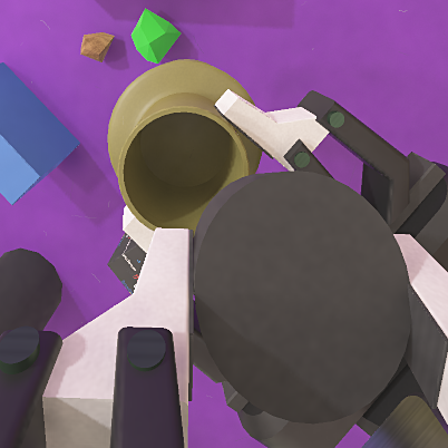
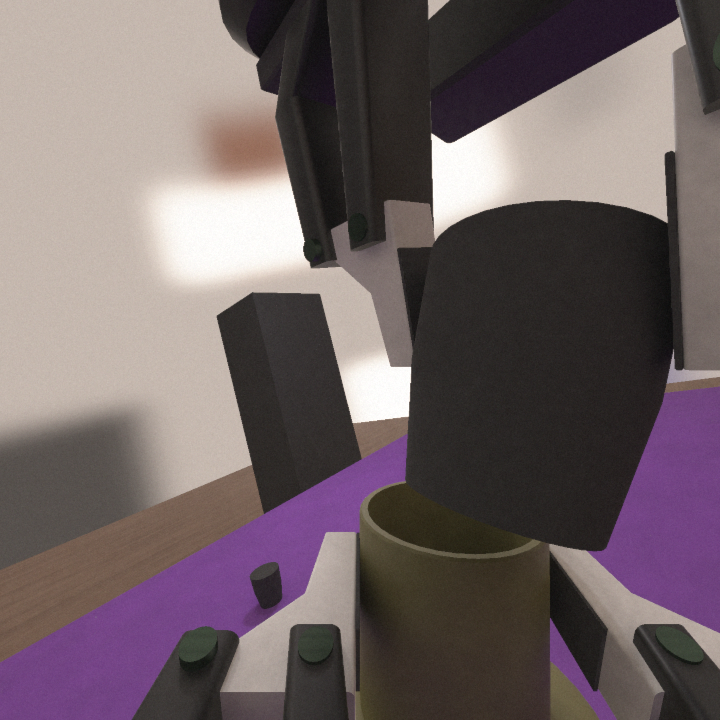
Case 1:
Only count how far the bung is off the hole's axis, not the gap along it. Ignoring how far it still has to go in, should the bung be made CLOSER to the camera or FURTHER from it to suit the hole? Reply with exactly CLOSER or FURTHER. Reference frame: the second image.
FURTHER

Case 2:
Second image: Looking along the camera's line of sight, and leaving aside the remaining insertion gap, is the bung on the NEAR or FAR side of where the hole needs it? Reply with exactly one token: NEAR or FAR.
NEAR

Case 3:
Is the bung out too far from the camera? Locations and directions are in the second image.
No

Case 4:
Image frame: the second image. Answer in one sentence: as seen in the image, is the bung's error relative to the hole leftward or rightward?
Its error is rightward.

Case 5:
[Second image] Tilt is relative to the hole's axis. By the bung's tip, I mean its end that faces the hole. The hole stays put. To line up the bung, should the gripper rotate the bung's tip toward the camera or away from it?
Rotate the tip 11° away from the camera.

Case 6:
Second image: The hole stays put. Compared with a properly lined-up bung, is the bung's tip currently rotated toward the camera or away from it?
The tip is rotated 11° toward the camera.

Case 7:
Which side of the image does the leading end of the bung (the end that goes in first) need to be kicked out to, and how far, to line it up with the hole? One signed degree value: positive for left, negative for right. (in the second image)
-11°

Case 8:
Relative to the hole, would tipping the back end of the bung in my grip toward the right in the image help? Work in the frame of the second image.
No

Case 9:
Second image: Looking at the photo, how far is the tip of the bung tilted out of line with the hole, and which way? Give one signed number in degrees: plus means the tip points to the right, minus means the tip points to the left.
-11°
